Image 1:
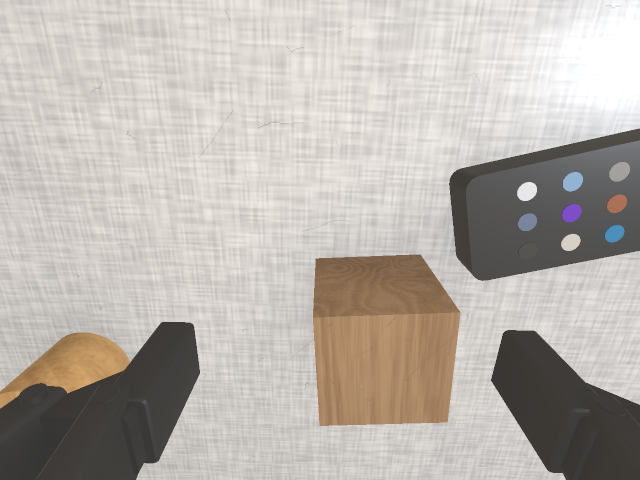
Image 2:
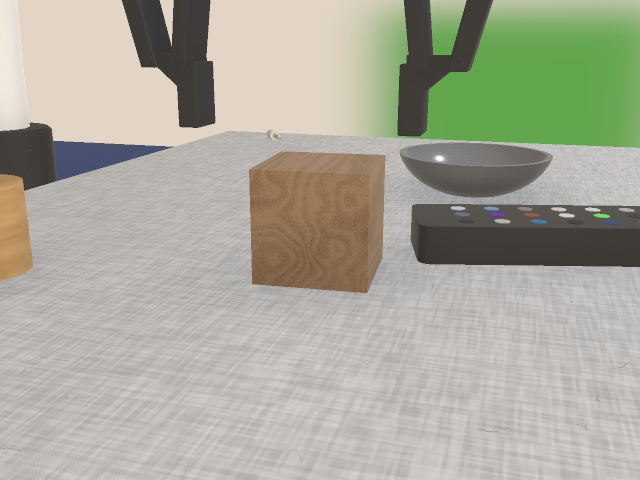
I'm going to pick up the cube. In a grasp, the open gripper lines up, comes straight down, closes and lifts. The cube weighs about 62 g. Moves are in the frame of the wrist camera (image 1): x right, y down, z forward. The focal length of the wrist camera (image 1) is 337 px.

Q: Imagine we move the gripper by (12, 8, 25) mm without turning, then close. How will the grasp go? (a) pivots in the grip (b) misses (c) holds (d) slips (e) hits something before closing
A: c

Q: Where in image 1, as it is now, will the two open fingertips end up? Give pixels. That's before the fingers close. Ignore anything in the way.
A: (255, 349) and (493, 355)

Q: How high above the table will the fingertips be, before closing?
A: 37 mm

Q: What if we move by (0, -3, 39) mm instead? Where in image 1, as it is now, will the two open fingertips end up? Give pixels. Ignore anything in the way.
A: (232, 310) and (446, 315)

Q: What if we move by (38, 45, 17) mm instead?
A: (325, 463) and (580, 469)

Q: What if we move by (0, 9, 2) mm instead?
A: (200, 377) and (492, 384)

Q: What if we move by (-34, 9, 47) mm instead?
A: (157, 333) and (360, 338)

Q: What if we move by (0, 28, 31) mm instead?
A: (226, 395) and (454, 400)

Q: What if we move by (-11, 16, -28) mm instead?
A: (100, 465) and (513, 475)

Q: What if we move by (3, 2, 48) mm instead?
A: (245, 318) and (446, 322)
